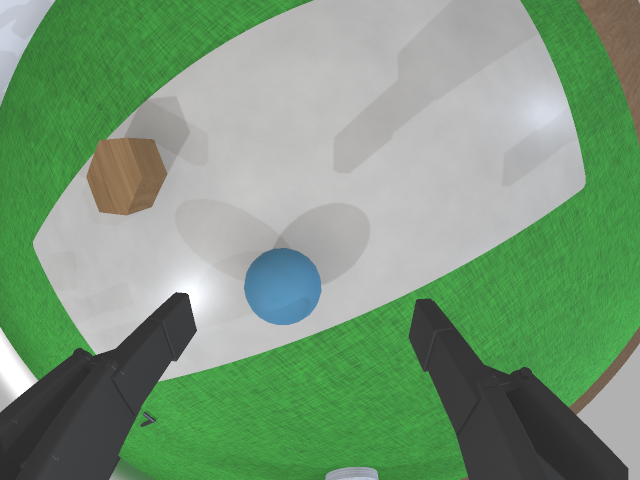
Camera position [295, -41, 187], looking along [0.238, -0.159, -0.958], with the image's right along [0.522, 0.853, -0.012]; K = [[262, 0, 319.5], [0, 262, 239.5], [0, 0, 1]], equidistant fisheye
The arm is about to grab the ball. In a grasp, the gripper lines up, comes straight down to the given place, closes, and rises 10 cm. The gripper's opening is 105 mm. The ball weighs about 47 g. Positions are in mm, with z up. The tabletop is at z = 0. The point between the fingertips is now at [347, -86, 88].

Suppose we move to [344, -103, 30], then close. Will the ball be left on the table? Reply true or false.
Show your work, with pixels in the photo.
Open fingertips: [209, 274] and [360, 279]
Their height above the table: 30 mm
Way in: clear.
The fingers overlap it by 24 mm from their tips.
Width at the pads: 51 mm
Once gripped, the pads press on it about 10° from head-on.
Weight: about 47 g
Center of mass: [282, 286], 8 mm horizontally from the middle of where it's gripped
The pads can hold that.
Answer: false

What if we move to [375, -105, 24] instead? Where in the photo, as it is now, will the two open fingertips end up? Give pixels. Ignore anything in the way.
[235, 306] and [377, 309]

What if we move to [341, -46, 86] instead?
[247, 265] and [475, 265]

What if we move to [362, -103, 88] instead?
[190, 346] and [390, 355]

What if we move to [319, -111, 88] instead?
[132, 288] and [334, 301]

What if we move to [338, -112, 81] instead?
[160, 311] and [352, 324]

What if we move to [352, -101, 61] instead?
[200, 305] and [377, 312]

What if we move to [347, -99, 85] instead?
[180, 319] and [385, 328]

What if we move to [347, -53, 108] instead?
[227, 307] and [490, 304]
